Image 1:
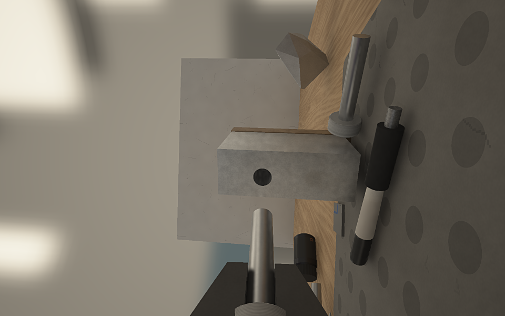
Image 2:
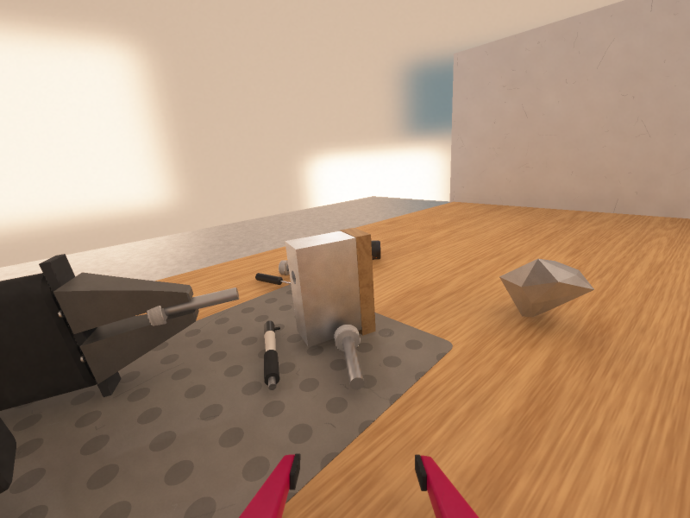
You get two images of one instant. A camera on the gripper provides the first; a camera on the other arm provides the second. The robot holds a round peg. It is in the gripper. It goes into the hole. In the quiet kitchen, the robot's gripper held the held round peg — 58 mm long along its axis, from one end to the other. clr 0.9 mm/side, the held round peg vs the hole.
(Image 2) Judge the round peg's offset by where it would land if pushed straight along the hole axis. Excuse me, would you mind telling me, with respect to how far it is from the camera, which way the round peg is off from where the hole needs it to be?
Too far from the camera
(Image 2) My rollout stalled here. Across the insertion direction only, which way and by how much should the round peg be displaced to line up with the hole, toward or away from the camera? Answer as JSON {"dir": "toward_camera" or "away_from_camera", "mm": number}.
{"dir": "toward_camera", "mm": 3.0}
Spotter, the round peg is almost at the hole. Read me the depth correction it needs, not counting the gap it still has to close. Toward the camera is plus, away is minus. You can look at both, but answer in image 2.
+3.0 mm
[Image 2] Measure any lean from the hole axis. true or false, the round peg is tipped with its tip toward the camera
true
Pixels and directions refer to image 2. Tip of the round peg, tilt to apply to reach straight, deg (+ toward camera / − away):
-10°
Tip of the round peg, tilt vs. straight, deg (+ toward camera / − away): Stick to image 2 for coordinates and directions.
10°
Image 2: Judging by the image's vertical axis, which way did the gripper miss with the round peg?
Down
